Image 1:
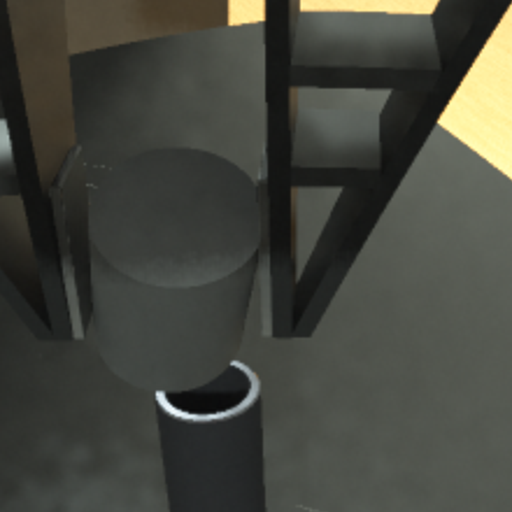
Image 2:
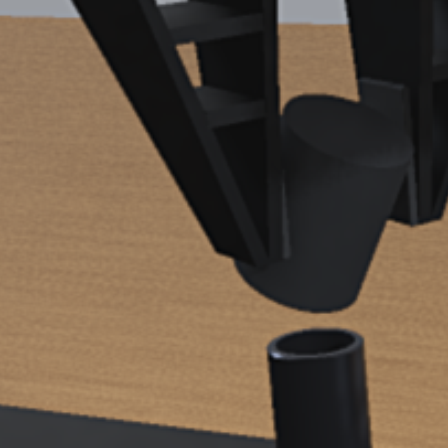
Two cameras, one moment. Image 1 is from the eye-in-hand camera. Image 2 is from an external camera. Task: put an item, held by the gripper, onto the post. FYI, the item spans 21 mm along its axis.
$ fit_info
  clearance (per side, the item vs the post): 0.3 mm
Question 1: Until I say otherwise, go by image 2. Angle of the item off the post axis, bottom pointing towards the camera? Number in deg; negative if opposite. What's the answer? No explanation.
-16
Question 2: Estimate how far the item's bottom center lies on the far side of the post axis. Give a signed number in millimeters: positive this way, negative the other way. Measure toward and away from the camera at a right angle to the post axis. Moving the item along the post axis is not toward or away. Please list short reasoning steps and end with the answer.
Image 2: bottom at [295, 275], post at [315, 342]
Image 1: bottom at [168, 328], post at [207, 387]
Let g be the gap along the axis, d the offset away from image 2's camera, and s the offset to the right in image 2
s ≈ -1.6 mm
In image 2 it looks 8.1 mm out along the axis: 0.95 g + 0.31 d = 8.1
In image 1 it looks -3.6 mm across the axis (right is positive): 0.66 d + 0.75 s = -3.6
Solving: g = 9.7 mm, d = -3.6 mm
=> -3.6
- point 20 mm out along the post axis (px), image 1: [195, 234]
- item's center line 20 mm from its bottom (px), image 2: [347, 134]
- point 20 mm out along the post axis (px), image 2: [301, 184]
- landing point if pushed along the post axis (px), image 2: [302, 352]
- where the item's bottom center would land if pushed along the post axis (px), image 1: [176, 399]
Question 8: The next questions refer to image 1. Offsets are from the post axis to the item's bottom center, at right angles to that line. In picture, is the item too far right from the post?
No
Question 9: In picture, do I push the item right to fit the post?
Yes
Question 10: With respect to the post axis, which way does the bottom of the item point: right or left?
left
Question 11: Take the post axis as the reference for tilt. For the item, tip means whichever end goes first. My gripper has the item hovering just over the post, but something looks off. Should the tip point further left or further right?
Further right.
